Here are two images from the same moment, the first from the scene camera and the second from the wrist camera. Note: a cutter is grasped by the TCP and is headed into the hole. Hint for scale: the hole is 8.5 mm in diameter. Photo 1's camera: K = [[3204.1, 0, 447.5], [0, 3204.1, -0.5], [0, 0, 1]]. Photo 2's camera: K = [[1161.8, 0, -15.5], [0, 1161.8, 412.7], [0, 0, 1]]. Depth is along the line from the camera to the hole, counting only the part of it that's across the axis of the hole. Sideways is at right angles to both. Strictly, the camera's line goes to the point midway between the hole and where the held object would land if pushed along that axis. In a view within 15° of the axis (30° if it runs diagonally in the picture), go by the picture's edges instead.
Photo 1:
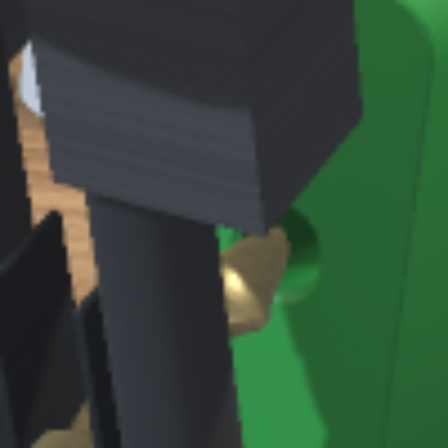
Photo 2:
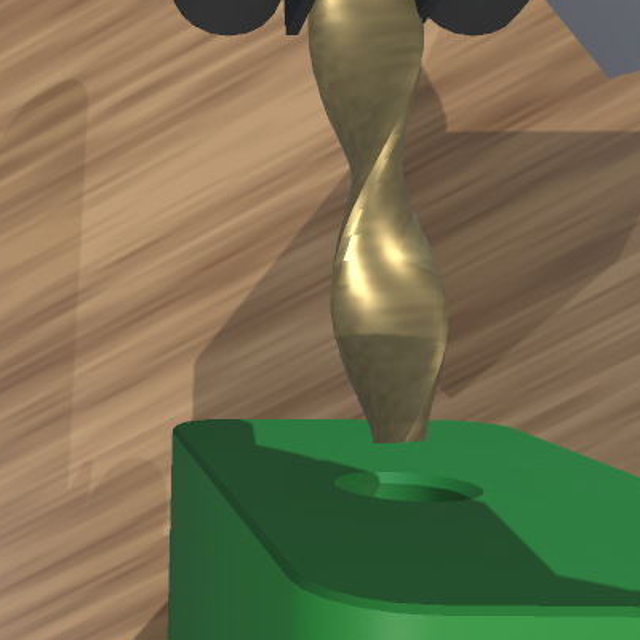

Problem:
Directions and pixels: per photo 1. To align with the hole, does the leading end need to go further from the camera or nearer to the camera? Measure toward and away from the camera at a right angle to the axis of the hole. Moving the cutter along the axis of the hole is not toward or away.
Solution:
Further
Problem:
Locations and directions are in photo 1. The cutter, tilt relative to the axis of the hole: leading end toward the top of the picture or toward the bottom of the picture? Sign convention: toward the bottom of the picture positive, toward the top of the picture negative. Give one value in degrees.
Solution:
-11
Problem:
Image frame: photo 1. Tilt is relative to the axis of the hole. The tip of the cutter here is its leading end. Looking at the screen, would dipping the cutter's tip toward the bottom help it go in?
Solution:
Yes
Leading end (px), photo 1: (269, 260)
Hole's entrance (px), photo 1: (277, 252)
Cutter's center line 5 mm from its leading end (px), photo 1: (246, 284)
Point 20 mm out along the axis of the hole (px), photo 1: (170, 311)
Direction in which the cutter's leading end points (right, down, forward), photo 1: [0.37, -0.38, 0.85]
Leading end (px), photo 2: (399, 441)
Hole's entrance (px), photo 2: (407, 486)
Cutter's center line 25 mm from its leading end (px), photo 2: (369, 88)
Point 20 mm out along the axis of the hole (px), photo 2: (423, 198)
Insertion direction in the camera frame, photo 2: [0.00, 0.99, 0.15]
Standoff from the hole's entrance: 3.3 mm
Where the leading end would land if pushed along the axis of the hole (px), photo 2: (396, 487)
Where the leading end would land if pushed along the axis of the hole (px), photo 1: (285, 251)
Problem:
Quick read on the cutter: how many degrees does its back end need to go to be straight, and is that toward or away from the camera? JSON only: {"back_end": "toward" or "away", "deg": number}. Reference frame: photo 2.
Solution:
{"back_end": "toward", "deg": 8}
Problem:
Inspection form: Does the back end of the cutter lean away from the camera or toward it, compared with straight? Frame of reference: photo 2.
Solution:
The back end leans 8° away from the camera.
